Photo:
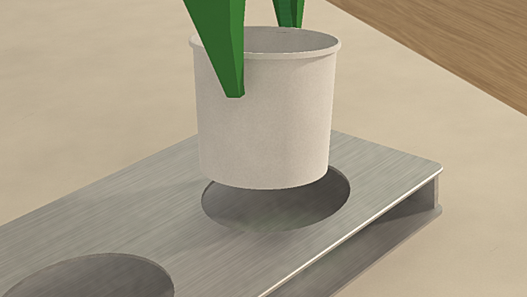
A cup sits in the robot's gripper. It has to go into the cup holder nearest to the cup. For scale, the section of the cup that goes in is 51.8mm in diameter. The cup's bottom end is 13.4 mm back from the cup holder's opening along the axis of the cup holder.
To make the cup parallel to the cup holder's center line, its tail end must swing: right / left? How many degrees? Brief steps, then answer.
Leading end at (264, 166)
50 mm back along its center line: (265, 44)
If it were straight, that would be at (251, 48)
The difference has a component of 14.5 px right
At about 2.62 px/mm, that's 14.5 / 2.62 = 5.5 mm
Its tail end leans asin(5.5 / 50) = 6° that way, so its leading end points left
Answer: left, 6°
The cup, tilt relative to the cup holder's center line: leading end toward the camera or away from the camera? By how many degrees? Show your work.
If it were straight, the cup would be seen about 63° from end-on
It's seen about 70° from end-on
Its tail end leans 70 - 63 = 7° away from the camera, so its leading end points toward the camera
Answer: toward, 7°
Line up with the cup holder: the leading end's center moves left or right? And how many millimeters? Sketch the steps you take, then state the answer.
Leading end at (264, 166), cup holder at (275, 191)
Gap along the axis ≈ 13.4 mm
Pushed straight in, it lands at (267, 194)
Its miss has a component of 8.9 px left
Scale that way ≈ 2.4 px/mm
Offset = 8.9 / 2.4 = 3.7 mm
Answer: right, 3.7 mm
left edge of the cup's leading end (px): (200, 166)
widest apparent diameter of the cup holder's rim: 150 px
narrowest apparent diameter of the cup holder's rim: 73 px
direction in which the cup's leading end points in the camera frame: [-0.03, 0.94, 0.33]
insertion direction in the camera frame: [0.07, 0.89, 0.45]
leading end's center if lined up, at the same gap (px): (272, 163)
